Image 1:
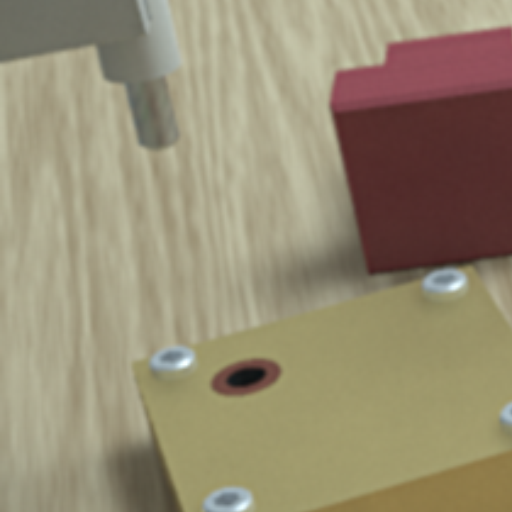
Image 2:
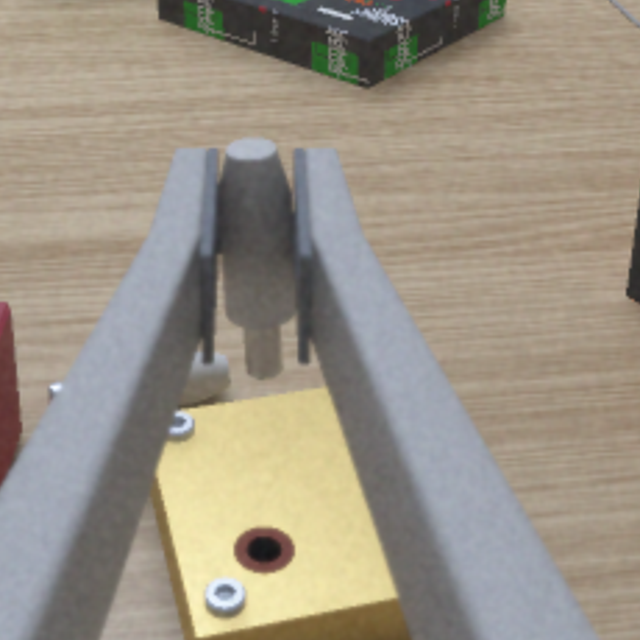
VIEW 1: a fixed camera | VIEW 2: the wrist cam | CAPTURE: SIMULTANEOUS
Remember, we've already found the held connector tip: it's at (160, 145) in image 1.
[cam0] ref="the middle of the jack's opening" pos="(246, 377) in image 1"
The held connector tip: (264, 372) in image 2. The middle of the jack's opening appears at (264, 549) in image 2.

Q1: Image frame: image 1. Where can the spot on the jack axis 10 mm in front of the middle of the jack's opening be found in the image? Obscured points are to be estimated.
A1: (230, 316)

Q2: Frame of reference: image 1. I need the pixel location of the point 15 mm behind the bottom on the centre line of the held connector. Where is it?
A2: (135, 39)

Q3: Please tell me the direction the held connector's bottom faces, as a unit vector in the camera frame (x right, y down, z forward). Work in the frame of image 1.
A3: [0.11, 0.87, 0.47]

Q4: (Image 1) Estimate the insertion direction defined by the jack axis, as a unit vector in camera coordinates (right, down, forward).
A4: [0.12, 0.85, 0.52]

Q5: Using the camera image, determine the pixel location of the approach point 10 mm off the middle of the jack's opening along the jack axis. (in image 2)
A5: (264, 501)

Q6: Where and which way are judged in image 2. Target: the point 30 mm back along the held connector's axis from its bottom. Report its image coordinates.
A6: (253, 191)

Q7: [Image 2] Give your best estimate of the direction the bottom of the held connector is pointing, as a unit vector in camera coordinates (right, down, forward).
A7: [0.05, 0.93, 0.38]

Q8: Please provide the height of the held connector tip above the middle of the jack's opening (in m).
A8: 0.0372 m

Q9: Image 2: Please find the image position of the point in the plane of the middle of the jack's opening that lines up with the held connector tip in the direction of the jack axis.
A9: (264, 564)

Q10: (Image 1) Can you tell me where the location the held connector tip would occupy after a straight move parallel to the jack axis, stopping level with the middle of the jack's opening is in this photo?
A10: (223, 381)

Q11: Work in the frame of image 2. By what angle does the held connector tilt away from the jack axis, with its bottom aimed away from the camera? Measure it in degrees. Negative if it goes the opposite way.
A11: -1

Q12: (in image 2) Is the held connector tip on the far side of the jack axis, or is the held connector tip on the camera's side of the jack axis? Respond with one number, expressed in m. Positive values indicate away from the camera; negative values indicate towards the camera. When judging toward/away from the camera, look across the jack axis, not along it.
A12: -0.0032

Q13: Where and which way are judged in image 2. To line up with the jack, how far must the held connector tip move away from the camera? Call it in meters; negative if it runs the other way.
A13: +0.0032

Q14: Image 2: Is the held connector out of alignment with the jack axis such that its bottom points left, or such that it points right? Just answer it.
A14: right

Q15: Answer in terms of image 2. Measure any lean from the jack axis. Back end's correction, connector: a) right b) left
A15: a
